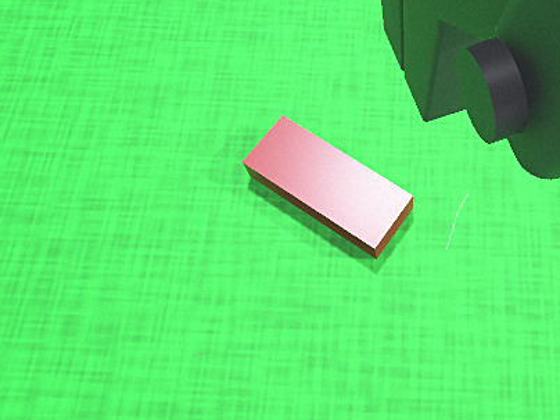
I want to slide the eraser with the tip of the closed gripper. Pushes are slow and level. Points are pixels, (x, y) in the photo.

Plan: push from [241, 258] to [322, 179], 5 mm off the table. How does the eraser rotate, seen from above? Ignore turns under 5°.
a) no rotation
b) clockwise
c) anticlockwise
b
